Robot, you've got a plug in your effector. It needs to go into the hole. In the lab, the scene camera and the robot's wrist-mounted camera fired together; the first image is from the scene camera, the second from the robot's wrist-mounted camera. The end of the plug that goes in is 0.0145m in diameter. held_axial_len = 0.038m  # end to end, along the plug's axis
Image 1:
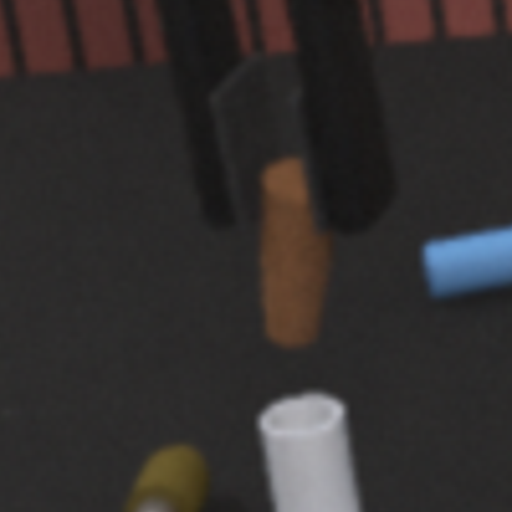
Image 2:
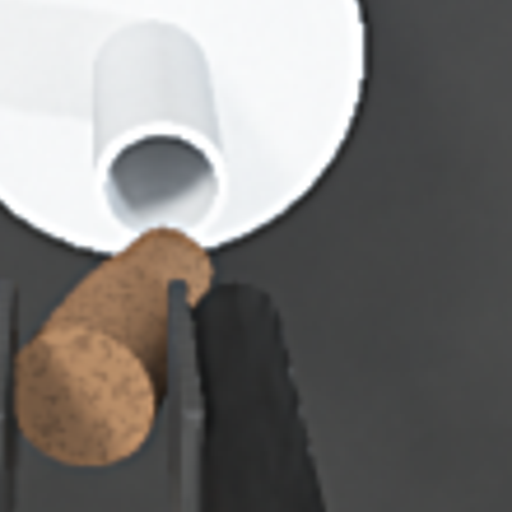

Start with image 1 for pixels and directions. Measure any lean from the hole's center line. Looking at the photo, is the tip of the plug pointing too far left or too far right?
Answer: It's pointing too far left.
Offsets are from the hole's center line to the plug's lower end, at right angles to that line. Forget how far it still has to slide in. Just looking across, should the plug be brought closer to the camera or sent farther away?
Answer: closer
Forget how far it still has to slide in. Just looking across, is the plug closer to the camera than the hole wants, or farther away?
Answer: farther away
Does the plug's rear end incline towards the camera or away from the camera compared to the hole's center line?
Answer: Towards
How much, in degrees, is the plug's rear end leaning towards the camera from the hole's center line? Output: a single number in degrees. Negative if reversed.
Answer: +13
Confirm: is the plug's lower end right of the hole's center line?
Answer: Yes
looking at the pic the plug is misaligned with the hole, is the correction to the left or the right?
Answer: to the left
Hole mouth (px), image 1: (301, 416)
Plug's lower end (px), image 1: (292, 330)
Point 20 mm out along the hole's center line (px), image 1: (287, 332)
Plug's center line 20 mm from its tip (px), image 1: (296, 253)
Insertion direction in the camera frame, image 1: [0.12, 0.91, 0.39]
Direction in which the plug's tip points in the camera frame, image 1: [-0.10, 0.82, 0.56]
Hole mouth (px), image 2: (160, 186)
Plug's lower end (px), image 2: (166, 269)
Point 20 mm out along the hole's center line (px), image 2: (167, 256)
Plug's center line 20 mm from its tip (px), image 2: (125, 330)
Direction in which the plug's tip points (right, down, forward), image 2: [0.22, -0.36, 0.91]
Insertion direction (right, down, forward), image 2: [-0.04, -0.47, 0.88]
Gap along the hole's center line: 19.5 mm
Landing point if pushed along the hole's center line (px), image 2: (160, 201)
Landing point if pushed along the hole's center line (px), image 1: (306, 411)
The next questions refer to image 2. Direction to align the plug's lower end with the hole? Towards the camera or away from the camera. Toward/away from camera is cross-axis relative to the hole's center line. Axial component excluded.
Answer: Towards
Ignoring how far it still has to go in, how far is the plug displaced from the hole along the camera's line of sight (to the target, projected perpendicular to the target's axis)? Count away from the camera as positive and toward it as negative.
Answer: +2.1 mm
